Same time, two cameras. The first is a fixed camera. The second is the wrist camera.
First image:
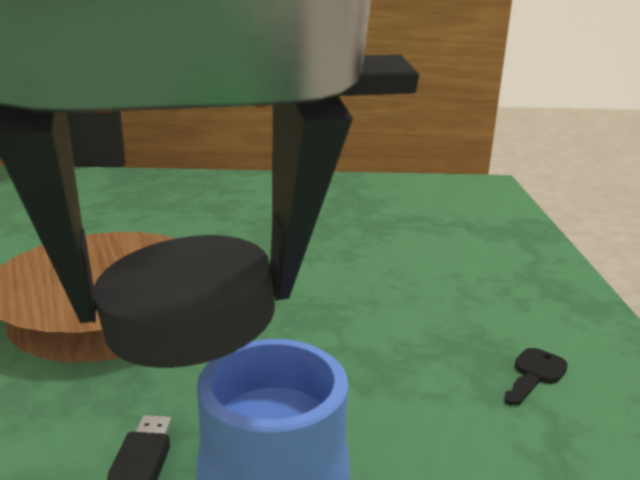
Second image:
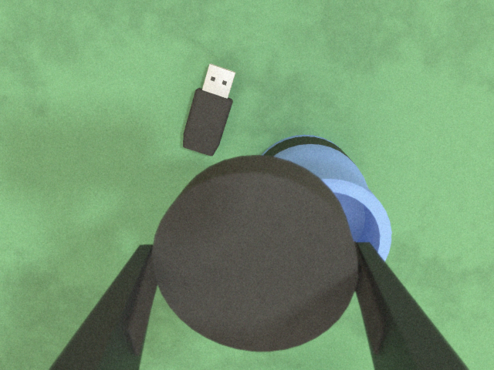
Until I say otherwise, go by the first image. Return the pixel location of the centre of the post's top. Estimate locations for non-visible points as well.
(272, 378)
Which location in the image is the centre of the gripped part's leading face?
(191, 316)
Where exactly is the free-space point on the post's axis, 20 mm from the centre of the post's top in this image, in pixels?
(272, 324)
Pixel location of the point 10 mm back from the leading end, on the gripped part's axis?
(185, 289)
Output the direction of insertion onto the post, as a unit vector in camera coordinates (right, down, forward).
[-0.02, 0.91, 0.41]
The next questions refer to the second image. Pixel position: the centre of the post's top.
(323, 244)
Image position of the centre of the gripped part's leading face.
(257, 241)
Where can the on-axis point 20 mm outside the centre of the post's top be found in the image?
(335, 276)
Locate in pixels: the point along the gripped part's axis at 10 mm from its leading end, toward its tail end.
(254, 259)
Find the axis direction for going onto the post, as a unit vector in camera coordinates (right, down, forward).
[0.01, -0.34, 0.94]
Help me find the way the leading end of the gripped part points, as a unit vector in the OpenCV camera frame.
[0.12, -0.34, 0.93]
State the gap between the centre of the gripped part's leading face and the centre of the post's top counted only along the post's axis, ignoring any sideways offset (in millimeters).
19.4
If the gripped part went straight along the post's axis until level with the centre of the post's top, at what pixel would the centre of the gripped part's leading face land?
(256, 214)
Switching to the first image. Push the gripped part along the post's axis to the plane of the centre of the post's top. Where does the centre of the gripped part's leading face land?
(194, 367)
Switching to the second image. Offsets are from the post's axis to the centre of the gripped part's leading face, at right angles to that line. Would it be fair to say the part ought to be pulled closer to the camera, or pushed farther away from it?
pushed
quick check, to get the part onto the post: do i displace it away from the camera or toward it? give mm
away from the camera, 16.5 mm
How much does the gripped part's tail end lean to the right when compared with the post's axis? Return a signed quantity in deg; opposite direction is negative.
-6
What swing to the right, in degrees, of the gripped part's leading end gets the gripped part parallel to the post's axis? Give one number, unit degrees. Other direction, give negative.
-6
